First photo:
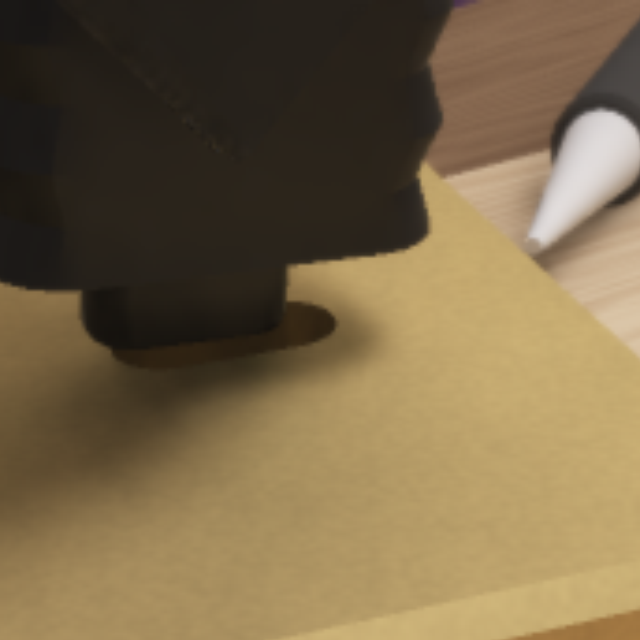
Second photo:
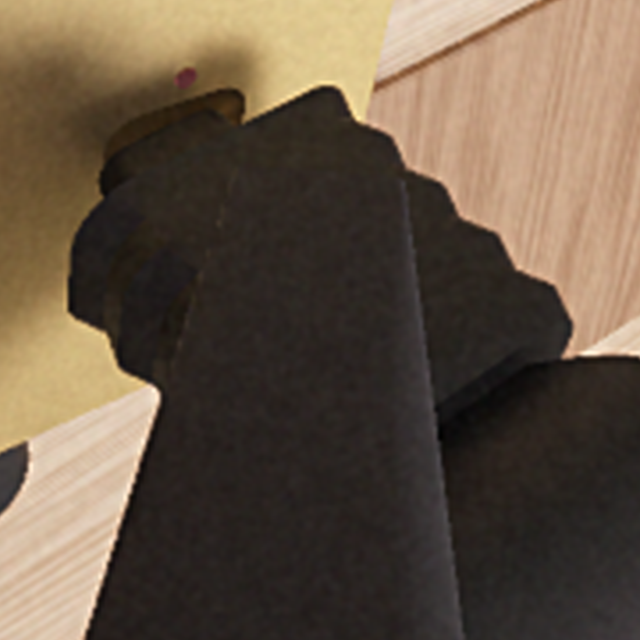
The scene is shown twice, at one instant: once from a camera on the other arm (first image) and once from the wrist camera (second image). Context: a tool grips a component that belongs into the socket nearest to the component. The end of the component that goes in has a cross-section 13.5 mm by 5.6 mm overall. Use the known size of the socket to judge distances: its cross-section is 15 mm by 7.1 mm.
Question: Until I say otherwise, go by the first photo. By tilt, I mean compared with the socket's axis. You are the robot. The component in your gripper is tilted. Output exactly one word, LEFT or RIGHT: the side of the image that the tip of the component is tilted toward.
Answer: LEFT
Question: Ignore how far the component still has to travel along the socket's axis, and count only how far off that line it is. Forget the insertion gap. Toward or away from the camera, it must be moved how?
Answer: Away from the camera
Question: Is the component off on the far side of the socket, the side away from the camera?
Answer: No
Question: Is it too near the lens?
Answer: Yes
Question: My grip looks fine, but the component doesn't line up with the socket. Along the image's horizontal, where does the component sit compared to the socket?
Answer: To the left of it.
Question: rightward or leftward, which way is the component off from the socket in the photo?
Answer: leftward
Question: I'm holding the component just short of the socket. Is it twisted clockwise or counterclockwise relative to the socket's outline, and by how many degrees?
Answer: Counterclockwise, 4.5 degrees.
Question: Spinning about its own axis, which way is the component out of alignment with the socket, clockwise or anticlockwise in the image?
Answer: It's out anticlockwise.
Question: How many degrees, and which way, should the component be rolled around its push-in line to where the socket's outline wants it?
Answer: 4.5° clockwise.
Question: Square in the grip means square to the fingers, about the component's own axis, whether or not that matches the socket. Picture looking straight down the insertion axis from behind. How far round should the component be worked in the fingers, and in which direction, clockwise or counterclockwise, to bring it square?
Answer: 3.6° counterclockwise
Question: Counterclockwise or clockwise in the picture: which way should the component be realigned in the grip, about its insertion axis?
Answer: counterclockwise
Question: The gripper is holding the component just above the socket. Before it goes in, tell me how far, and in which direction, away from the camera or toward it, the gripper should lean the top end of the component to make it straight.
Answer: 2.1 degrees, away from the camera
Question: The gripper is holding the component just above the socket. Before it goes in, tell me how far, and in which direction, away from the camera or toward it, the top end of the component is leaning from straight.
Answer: 2.1 degrees, toward the camera
